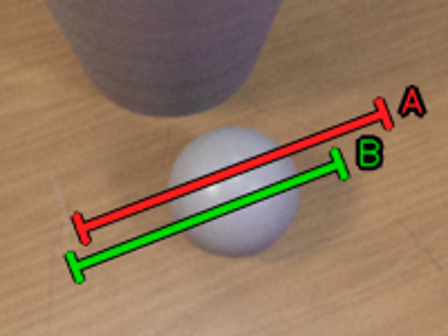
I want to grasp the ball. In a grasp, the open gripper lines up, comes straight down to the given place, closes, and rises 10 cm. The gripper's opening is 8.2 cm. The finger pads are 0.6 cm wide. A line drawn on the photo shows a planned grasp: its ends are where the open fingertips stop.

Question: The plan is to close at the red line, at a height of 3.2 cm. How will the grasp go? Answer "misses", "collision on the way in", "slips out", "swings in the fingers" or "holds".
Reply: slips out
